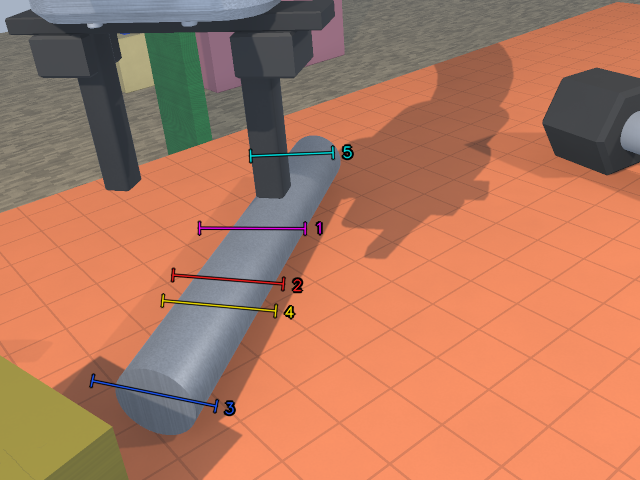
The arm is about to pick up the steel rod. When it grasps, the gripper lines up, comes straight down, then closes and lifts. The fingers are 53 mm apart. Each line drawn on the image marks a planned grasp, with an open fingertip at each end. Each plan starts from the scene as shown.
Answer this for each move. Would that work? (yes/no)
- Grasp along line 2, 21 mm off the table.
no
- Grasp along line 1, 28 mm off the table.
no
